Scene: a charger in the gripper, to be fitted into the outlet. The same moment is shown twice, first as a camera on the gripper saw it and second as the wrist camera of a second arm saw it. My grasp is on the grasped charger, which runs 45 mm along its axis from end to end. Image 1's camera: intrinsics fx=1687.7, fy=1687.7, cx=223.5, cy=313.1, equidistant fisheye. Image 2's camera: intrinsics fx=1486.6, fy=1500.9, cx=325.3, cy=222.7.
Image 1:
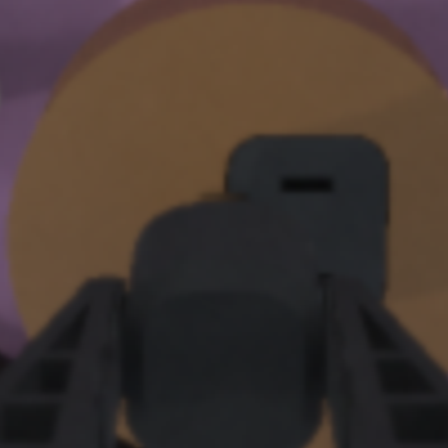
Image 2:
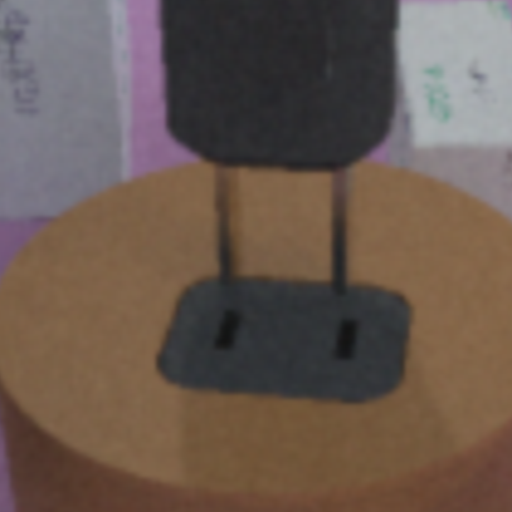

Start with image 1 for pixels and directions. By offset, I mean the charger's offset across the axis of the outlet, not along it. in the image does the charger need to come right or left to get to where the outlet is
right

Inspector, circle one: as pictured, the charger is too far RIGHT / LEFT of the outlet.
Left

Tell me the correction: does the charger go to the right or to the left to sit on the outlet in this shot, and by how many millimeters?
To the right, 11 millimeters
